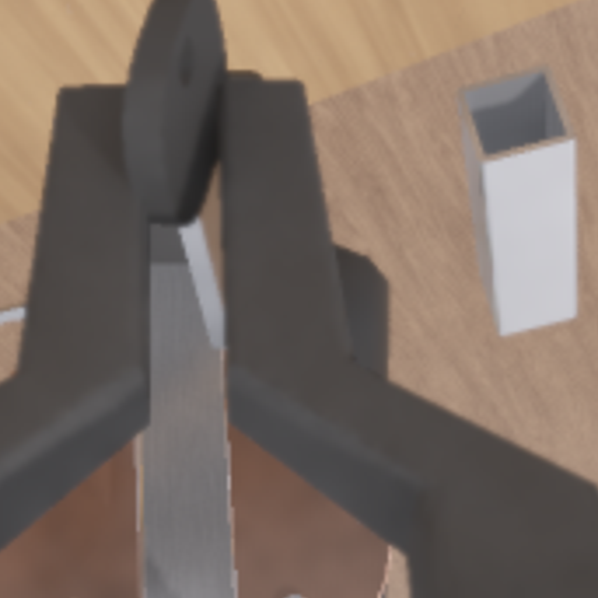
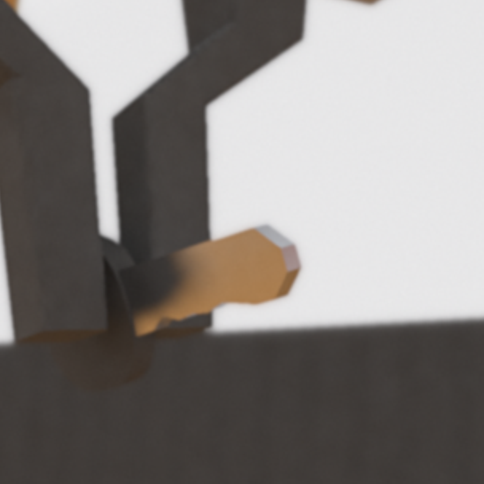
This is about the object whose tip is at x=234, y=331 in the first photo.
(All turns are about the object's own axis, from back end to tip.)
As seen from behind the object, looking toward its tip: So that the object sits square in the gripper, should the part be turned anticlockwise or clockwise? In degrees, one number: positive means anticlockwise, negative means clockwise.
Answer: 15
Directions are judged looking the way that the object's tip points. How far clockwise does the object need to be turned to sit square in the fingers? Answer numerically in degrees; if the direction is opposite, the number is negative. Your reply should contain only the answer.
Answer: -15
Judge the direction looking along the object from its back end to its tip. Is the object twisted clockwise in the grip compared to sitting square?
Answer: yes
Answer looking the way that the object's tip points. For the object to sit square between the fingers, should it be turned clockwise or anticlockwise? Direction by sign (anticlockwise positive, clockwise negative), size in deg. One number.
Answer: 15
